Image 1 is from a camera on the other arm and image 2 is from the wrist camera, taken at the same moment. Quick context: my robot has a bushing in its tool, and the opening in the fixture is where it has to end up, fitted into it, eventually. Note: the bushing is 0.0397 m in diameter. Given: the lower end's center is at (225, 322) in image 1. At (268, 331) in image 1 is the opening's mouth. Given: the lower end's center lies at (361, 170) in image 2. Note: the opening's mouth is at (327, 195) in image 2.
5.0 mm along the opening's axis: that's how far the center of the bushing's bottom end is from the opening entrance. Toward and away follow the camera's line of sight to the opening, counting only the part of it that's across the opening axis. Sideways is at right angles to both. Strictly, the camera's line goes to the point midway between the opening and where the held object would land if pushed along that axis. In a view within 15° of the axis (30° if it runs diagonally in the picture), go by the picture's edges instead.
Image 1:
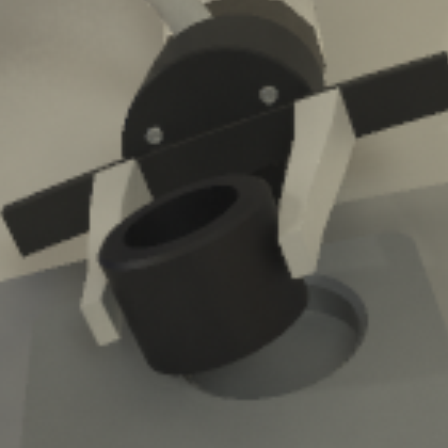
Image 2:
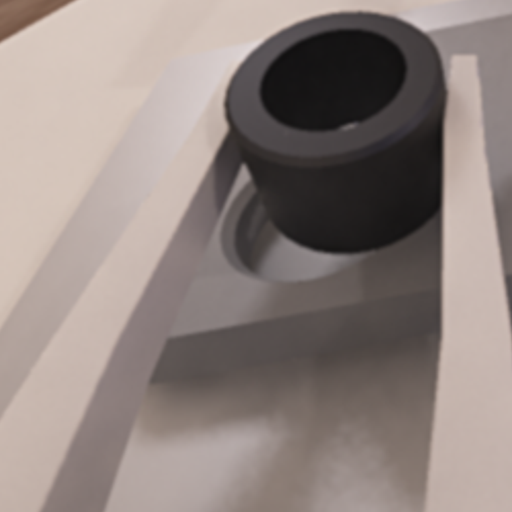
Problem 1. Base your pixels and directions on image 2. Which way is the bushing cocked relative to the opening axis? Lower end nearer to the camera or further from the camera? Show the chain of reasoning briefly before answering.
If it were straight, the bushing would be seen about 54° from end-on
It's seen about 41° from end-on
Its top leans 54 - 41 = 13° nearer to the camera, so its lower end points further from the camera
Answer: Further
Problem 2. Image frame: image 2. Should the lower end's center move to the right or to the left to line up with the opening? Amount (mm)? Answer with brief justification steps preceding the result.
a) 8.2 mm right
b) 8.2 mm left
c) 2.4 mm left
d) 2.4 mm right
Lower end at (361, 170), opening at (327, 195)
Gap along the axis ≈ 5.0 mm
Pushed straight in, it lands at (369, 188)
Its miss has a component of 40.7 px to the right
Scale that way ≈ 4.99 px/mm
Offset = 40.7 / 4.99 = 8.2 mm
Answer: b
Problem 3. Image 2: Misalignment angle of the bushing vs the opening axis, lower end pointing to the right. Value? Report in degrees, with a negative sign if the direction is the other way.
-4
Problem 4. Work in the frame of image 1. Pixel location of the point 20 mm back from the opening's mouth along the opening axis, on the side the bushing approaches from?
(252, 259)
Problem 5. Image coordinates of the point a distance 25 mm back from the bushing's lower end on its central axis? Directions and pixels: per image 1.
(184, 225)
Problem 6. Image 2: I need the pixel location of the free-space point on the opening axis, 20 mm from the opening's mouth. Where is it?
(293, 122)
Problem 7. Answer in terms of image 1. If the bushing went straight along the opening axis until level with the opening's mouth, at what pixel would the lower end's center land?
(230, 339)
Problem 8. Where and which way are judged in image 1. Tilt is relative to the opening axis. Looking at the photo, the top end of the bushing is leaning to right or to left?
left
